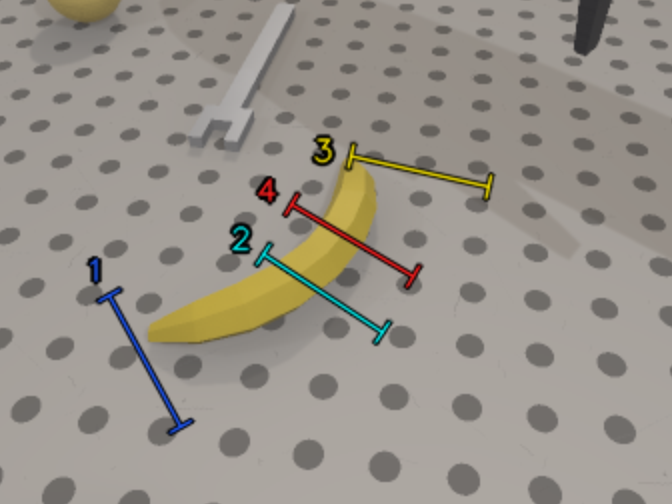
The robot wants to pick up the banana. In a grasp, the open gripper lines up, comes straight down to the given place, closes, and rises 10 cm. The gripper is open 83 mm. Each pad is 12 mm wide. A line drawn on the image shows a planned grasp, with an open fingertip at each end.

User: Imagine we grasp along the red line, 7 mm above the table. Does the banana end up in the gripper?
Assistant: Yes
